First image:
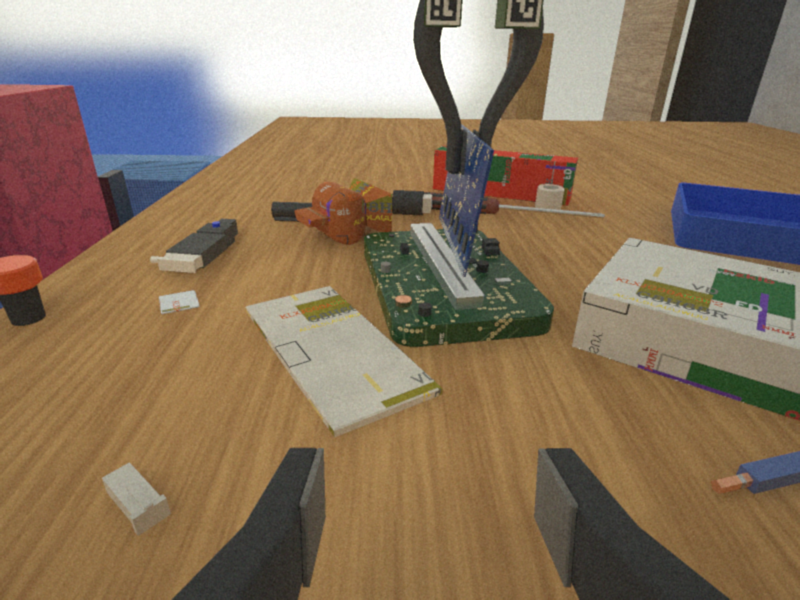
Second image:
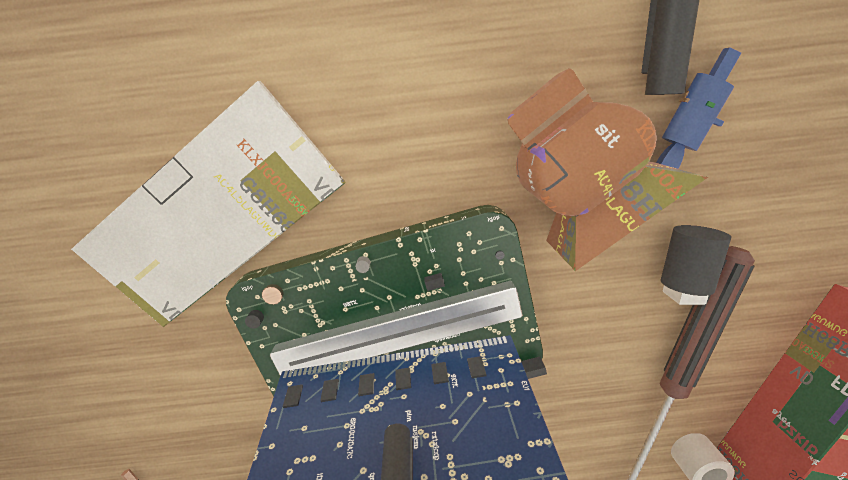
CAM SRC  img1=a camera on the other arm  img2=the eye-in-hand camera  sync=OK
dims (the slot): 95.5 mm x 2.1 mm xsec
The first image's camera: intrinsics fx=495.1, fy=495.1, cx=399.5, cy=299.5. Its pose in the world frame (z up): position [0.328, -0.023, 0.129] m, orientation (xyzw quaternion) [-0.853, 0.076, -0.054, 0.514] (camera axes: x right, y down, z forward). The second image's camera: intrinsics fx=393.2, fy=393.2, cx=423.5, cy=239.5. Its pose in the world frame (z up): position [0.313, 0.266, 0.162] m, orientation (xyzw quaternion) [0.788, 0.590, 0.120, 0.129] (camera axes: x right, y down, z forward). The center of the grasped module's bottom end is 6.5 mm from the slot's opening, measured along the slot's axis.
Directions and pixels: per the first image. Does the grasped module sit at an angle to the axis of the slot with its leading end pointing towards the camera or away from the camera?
Towards
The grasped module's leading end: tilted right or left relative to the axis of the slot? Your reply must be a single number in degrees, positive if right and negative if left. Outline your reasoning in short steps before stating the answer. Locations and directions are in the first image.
Leading end at [450, 243]
50 mm back along its center line: [468, 154]
If it were straight, that would be at [456, 154]
The difference has a component of 12.3 px right
At about 1.9 px/mm, that's 12.3 / 1.9 = 6.5 mm
Its back end leans asin(6.5 / 50) = 7° that way, so its leading end points left
Final answer: -7
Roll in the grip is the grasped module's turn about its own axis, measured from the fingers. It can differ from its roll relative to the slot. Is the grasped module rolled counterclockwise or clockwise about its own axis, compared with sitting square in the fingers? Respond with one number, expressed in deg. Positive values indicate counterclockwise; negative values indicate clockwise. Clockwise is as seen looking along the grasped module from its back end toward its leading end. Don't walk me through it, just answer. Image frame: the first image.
0
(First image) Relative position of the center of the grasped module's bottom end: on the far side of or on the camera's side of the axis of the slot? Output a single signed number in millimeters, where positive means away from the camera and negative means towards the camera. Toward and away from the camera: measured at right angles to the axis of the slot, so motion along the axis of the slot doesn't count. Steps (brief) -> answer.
The first image: leading end at [450, 243], slot at [441, 253]
The second image: leading end at [396, 354], slot at [395, 336]
Let g be the gap along the axis, d the offset away from the first image's camera, and s the offset to the right in the first image
s ≈ 4.5 mm
In the first image it looks 6.2 mm out along the axis: 0.93 g + 0.38 d = 6.2
In the second image it looks 1.0 mm across the axis (right is positive): 1.0 d + 0.06 s = 1.0
Solving: g = 6.4 mm, d = 0.7 mm
Final answer: 0.7
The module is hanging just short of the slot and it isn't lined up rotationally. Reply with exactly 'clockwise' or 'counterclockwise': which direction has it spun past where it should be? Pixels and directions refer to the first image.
clockwise
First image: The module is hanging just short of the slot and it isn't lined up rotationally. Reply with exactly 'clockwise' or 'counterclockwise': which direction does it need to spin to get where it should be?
counterclockwise
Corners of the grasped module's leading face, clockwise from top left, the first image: [439, 219], [441, 219], [464, 275], [461, 274]
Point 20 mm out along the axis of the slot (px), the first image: [443, 220]
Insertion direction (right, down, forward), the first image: [-0.01, 0.88, 0.47]
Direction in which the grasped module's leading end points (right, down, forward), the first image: [-0.15, 0.89, 0.44]
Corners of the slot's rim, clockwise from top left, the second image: [292, 361], [499, 305], [500, 310], [294, 365]
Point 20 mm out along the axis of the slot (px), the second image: [393, 366]
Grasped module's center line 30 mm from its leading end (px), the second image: [397, 417]
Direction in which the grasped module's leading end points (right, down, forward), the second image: [-0.08, -0.46, 0.88]
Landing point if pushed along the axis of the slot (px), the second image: [397, 345]
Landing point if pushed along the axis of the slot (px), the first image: [449, 253]
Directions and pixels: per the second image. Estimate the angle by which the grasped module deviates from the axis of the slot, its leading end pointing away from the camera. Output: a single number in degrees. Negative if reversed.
-7
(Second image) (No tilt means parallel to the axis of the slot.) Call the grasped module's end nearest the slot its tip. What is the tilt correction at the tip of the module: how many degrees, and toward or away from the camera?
7° away from the camera
